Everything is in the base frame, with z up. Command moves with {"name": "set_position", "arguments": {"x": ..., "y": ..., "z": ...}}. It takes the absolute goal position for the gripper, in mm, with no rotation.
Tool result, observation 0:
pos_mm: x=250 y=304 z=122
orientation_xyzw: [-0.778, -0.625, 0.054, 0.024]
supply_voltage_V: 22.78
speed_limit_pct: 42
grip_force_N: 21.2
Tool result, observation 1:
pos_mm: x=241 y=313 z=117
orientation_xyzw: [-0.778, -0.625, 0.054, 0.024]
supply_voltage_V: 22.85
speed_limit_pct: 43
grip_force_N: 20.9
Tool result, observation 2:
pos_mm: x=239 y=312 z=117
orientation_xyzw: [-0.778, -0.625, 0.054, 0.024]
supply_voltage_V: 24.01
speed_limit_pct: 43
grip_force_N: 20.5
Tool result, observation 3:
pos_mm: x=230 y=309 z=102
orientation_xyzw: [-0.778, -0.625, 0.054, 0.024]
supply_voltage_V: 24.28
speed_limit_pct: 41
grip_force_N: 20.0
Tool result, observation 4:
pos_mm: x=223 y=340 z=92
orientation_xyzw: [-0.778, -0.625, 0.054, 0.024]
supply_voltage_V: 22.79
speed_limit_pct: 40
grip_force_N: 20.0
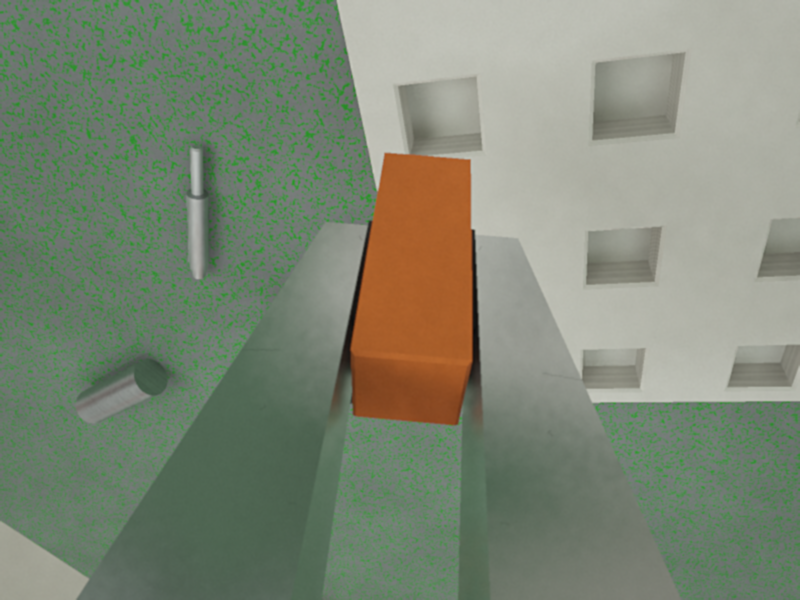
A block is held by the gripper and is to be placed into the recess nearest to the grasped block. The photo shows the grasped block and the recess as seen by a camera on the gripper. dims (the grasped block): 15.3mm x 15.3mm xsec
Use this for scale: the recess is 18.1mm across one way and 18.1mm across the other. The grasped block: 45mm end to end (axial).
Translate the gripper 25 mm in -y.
{"name": "set_position", "arguments": {"x": 223, "y": 315, "z": 92}}

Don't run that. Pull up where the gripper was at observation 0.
x=250 y=304 z=122
